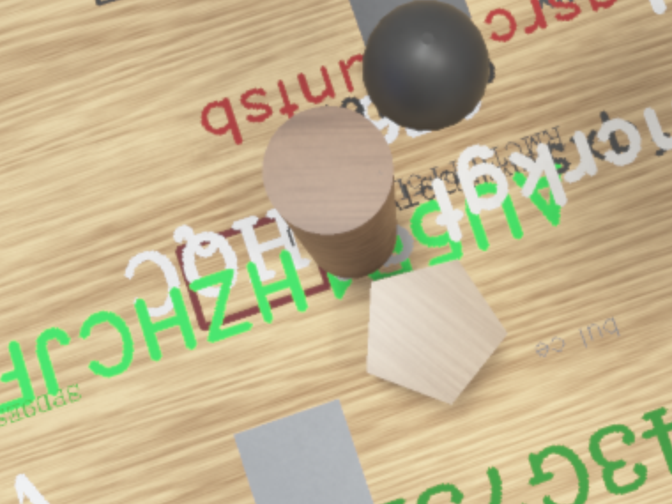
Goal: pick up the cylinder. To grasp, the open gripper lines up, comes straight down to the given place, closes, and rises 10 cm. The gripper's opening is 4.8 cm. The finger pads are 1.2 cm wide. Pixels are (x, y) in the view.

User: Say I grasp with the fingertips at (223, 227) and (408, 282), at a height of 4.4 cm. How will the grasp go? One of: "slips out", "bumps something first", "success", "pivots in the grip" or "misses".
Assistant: slips out
